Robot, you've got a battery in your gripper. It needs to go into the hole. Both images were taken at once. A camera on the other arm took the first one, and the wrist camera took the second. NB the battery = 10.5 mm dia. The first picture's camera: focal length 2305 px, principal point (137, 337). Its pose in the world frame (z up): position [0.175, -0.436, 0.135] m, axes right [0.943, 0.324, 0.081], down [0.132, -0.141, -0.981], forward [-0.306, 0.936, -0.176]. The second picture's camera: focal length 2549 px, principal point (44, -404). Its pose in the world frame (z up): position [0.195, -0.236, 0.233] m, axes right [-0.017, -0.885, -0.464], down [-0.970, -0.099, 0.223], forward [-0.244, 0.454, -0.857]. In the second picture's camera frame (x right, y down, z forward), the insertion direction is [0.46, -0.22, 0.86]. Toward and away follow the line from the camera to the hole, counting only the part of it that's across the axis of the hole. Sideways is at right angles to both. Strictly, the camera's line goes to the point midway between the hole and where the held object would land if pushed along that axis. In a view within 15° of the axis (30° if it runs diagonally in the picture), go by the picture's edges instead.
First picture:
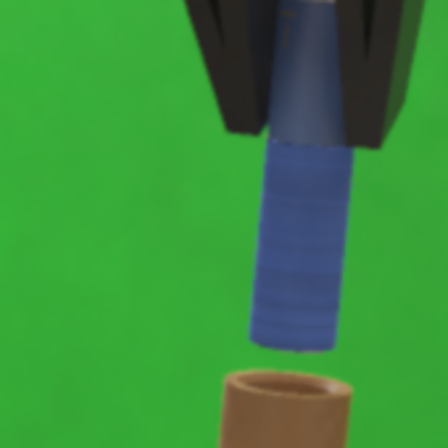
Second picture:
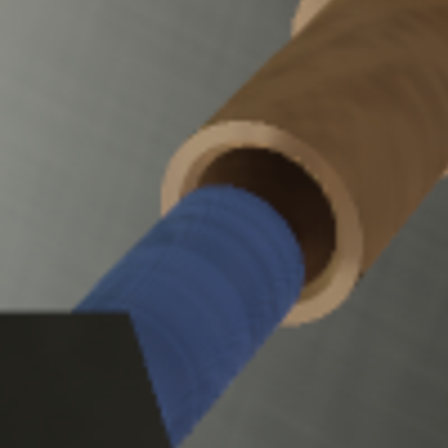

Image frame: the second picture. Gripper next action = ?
It's lined up and straight, so slide it straight in.
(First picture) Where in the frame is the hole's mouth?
(288, 383)
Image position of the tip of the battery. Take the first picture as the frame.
(291, 345)
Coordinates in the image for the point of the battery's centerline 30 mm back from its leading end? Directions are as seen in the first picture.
(315, 94)
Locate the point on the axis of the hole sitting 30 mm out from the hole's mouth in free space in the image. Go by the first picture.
(312, 134)
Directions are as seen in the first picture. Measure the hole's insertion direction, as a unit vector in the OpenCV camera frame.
[-0.08, 0.98, 0.18]
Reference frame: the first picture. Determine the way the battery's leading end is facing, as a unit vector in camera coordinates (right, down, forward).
[-0.08, 0.98, 0.18]
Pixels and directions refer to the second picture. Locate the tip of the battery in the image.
(235, 254)
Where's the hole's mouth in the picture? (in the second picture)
(260, 223)
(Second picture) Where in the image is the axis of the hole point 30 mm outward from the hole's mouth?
(64, 440)
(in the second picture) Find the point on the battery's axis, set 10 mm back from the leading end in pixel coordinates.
(173, 322)
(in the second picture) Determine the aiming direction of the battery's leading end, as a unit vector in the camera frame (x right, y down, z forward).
[0.46, -0.22, 0.86]
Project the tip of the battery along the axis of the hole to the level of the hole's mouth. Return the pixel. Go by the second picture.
(262, 224)
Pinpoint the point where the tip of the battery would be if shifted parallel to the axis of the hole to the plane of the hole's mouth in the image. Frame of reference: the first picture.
(288, 383)
